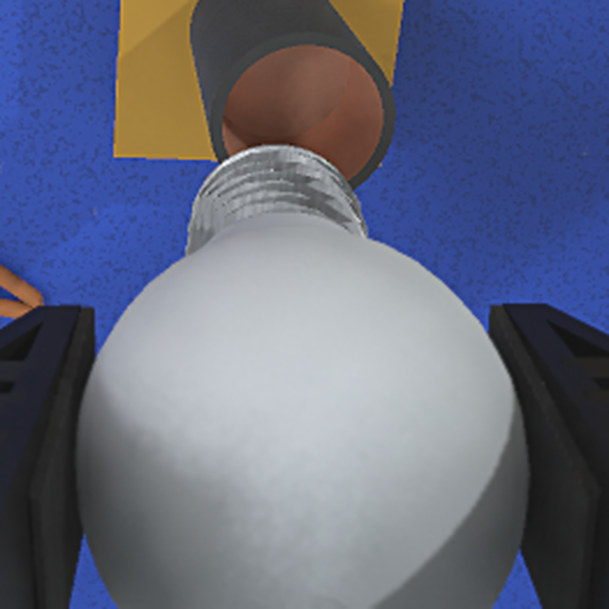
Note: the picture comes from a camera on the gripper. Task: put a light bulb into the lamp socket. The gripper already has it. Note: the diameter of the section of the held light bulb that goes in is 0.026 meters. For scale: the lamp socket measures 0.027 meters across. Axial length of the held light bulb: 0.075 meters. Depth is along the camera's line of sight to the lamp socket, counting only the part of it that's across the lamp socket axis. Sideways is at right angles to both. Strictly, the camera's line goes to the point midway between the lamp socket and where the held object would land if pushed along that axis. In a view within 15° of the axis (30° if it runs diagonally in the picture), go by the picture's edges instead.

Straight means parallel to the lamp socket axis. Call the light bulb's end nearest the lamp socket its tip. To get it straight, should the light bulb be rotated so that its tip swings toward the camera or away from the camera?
Toward the camera

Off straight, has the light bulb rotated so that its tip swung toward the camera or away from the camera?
Away from the camera

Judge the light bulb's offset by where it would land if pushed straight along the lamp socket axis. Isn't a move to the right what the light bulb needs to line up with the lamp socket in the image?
Yes

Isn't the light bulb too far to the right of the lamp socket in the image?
No

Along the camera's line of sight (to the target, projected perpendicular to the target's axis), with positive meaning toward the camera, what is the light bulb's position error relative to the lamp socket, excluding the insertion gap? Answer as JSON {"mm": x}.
{"mm": -5.5}

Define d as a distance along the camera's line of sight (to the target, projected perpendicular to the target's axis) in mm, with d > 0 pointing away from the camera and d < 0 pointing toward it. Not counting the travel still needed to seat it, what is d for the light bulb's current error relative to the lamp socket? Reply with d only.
5.5

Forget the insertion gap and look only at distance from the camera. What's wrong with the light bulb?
Too far from the camera.

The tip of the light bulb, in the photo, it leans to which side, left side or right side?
right
